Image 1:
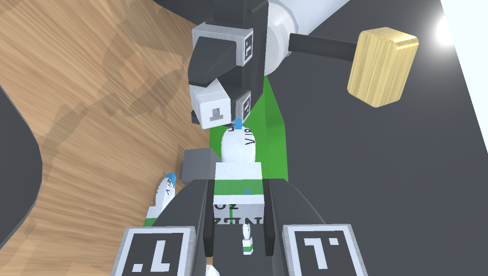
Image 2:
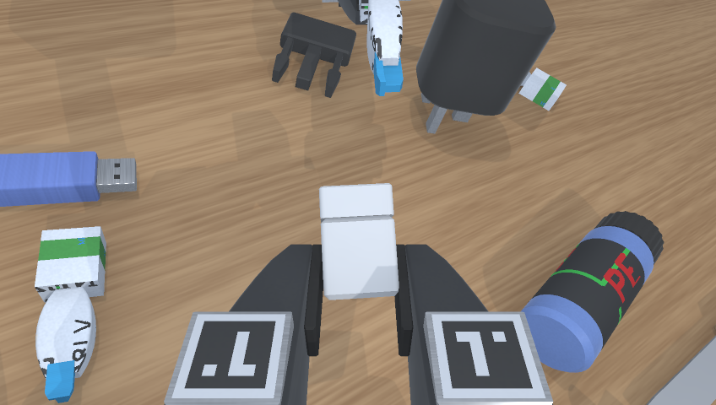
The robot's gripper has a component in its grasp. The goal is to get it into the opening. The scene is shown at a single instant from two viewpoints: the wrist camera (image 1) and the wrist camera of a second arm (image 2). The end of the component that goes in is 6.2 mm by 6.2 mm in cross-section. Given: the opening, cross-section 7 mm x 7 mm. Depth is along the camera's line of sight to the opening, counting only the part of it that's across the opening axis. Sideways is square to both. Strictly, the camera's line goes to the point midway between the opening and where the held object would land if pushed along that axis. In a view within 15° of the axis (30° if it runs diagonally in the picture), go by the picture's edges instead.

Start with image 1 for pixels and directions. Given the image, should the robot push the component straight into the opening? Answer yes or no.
No. Swing the component's tail end 18° to the right and 9° away from the viewer, pivoting on its tip. Shift the component 6.9 mm to the left and 7.4 mm away from the viewer. Then guide it straight in.
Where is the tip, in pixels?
x=238, y=122
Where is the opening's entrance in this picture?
x=216, y=114
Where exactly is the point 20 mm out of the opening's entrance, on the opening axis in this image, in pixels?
x=228, y=137
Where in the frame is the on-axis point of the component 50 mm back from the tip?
x=238, y=213
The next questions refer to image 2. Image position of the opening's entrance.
x=354, y=191
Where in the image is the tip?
x=390, y=88
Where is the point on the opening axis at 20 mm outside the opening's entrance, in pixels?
x=349, y=108
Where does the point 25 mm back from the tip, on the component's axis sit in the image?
x=381, y=14
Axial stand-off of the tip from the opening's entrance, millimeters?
23.0 mm
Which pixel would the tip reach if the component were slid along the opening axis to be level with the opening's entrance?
x=397, y=186
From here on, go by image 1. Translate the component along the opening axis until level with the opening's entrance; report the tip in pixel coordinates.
x=222, y=96
